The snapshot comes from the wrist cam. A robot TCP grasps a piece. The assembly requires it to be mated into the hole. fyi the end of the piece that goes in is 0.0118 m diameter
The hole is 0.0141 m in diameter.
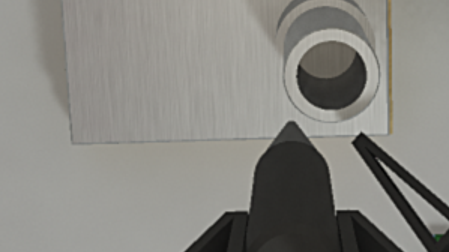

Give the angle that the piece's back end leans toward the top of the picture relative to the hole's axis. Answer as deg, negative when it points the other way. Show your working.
Tip at (291, 126)
50 mm back along its center line: (292, 199)
If it were straight, that would be at (292, 199)
The difference has a component of 0.0 px toward the bottom of the picture
At about 6.5 px/mm, that's 0.0 / 6.5 = 0.0 mm
Its back end leans asin(0.0 / 50) = 0° that way
Answer: 0

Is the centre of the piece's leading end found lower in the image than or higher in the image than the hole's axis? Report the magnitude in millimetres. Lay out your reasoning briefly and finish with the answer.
Tip at (291, 126), hole at (331, 75)
Gap along the axis ≈ 7.0 mm
Pushed straight in, it lands at (291, 118)
Its miss has a component of 42.8 px toward the bottom of the picture
Scale that way ≈ 4.94 px/mm
Offset = 42.8 / 4.94 = 8.7 mm
Answer: Lower, 8.7 mm

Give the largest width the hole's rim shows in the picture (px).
71 px

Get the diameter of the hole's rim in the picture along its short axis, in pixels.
69 px

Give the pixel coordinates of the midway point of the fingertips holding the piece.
(292, 233)

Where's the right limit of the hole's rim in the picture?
(367, 75)

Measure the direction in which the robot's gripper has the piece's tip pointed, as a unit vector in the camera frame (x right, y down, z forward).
[-0.01, -0.21, 0.98]

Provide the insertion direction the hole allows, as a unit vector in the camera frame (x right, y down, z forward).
[-0.01, -0.21, 0.98]
